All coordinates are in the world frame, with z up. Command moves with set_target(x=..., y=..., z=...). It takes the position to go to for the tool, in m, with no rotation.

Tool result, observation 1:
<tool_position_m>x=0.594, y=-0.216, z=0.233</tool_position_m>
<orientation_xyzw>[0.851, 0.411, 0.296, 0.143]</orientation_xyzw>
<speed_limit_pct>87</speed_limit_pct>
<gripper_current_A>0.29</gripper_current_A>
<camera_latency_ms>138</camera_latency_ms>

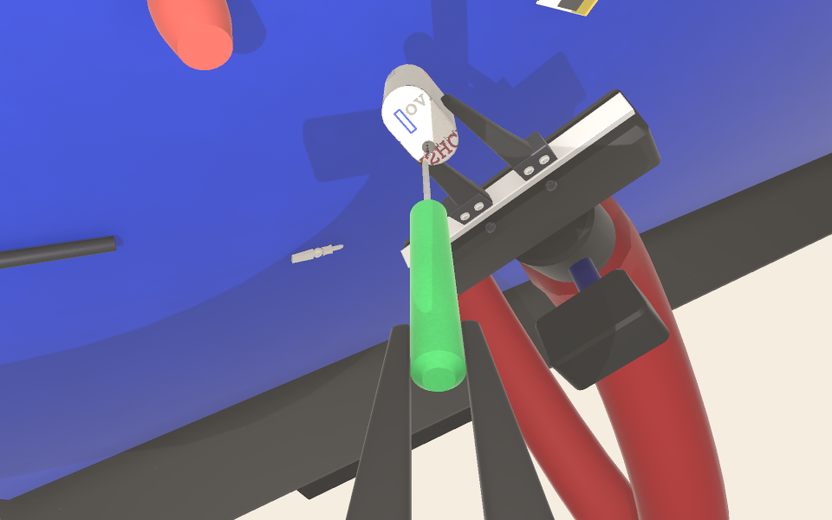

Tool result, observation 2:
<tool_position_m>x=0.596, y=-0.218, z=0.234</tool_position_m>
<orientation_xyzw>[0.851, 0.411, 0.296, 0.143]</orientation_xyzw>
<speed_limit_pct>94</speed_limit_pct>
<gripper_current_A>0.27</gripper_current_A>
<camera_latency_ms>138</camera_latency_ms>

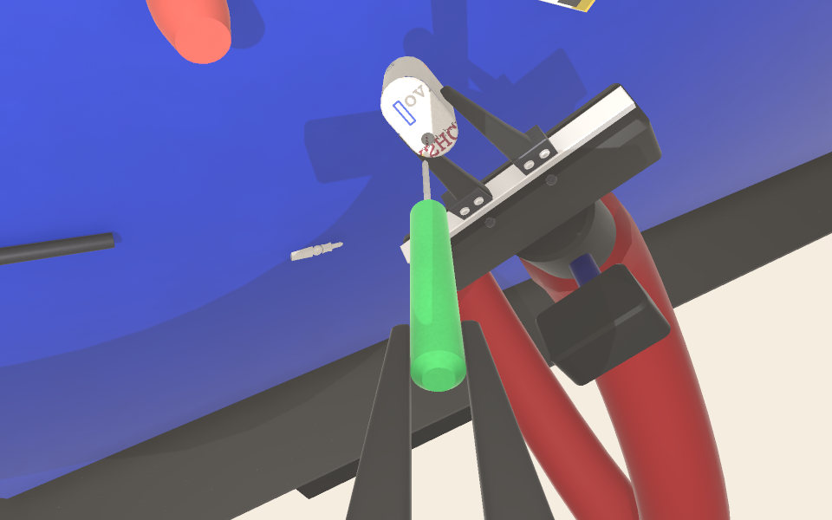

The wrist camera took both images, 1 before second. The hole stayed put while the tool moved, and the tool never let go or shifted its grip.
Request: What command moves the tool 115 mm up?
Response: set_target(x=0.596, y=-0.218, z=0.349)

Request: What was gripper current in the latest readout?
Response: 0.27 A

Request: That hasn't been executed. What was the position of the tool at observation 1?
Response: x=0.594, y=-0.216, z=0.233
